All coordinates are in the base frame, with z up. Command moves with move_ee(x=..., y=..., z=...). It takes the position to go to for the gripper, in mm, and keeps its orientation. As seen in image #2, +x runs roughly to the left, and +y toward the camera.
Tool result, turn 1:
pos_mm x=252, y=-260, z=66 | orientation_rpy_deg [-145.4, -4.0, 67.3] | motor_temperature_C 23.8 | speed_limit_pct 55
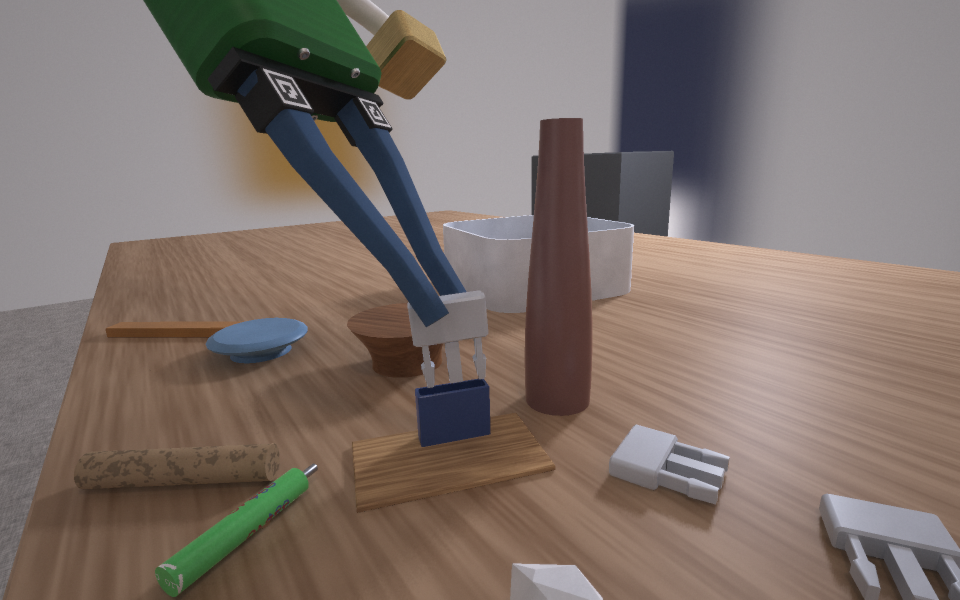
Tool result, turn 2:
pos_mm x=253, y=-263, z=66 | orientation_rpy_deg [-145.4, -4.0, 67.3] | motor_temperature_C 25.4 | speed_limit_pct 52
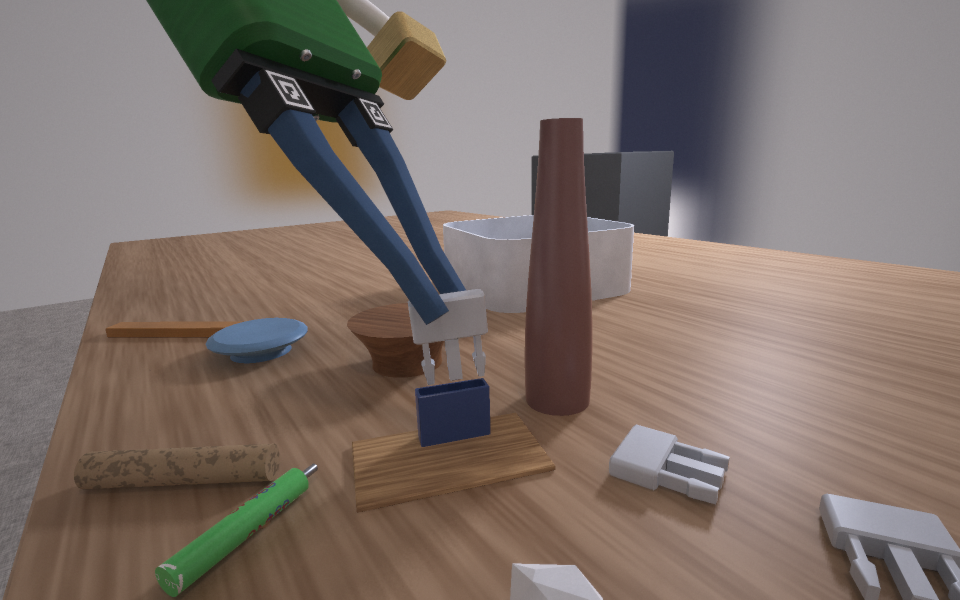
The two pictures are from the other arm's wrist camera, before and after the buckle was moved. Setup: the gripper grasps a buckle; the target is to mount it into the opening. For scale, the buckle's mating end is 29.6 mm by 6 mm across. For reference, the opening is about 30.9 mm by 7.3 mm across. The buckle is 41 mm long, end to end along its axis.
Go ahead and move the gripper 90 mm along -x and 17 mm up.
move_ee(x=163, y=-263, z=83)
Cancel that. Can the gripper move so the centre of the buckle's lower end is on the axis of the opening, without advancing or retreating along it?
move_ee(x=255, y=-260, z=66)
